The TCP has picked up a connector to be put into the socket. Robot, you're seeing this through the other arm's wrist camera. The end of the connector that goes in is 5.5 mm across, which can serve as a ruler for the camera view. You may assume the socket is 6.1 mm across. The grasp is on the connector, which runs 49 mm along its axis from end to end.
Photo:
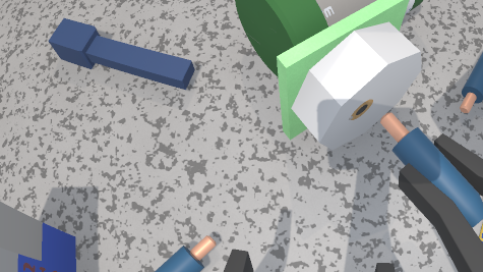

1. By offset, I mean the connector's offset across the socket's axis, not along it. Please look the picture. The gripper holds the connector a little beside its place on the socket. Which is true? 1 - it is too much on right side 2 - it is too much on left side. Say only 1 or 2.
1
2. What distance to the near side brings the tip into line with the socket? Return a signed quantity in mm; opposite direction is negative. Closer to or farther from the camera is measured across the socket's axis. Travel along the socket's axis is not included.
-11
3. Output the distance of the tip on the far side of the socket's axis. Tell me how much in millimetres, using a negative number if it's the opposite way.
-11
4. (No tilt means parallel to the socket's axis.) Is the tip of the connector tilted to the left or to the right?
The tip is tilted to the right.
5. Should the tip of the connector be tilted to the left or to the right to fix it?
The tip should be tilted to the left.
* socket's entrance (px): (361,109)
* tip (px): (384,116)
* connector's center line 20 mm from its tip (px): (422,158)
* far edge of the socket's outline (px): (363,111)
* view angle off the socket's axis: 74°
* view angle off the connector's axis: 78°
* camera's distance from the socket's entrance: 15.1 cm
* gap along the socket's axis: 11 mm
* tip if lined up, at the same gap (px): (380,129)
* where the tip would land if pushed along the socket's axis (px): (365,95)
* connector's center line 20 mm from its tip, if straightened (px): (423,157)
